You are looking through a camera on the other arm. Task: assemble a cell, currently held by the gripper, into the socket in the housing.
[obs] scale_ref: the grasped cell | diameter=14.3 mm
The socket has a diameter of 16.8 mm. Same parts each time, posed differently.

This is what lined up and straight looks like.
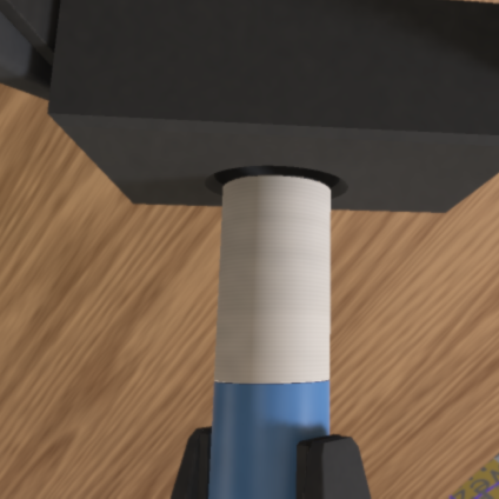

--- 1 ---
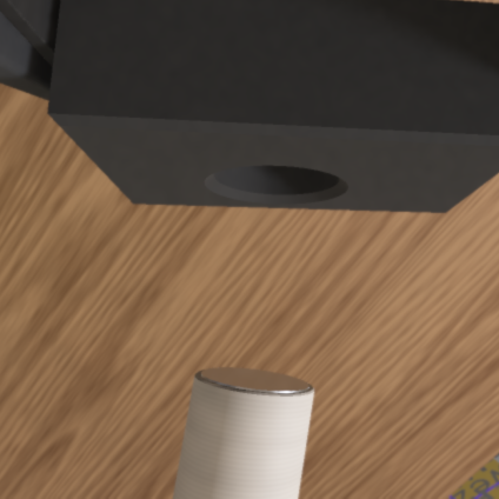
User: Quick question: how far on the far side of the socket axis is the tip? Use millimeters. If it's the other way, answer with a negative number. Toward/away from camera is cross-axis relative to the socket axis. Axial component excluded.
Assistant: -3.0
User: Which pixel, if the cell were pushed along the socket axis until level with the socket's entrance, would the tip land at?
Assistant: x=262, y=180

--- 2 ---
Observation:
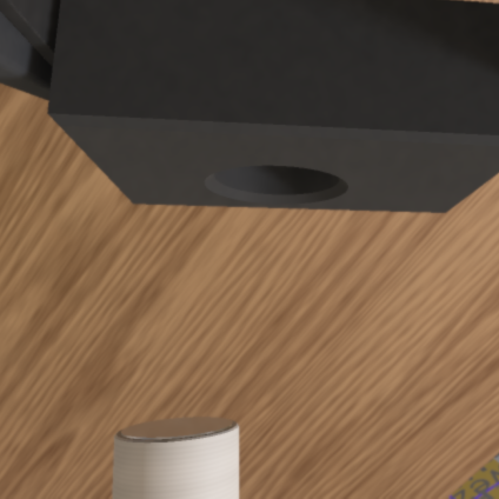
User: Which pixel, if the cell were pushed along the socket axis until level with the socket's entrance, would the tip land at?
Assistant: x=192, y=184

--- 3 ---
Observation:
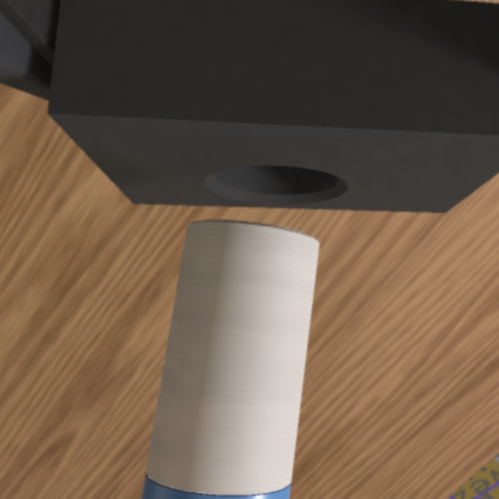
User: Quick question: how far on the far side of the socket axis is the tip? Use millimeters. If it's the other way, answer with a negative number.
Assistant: -12.8
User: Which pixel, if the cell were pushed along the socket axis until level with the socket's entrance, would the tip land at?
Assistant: x=257, y=156

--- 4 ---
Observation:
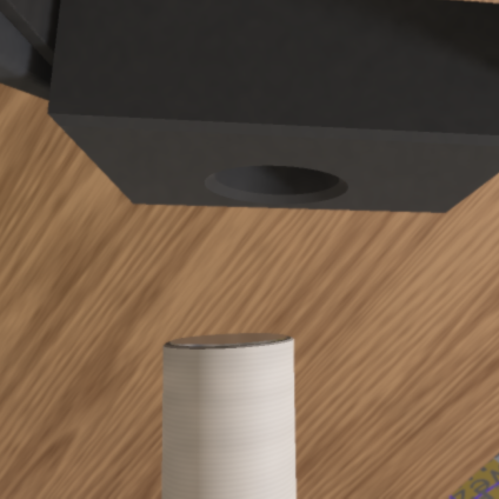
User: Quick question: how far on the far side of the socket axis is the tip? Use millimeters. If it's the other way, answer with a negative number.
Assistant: -7.5
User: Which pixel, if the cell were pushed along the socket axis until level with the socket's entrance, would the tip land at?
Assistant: x=236, y=168
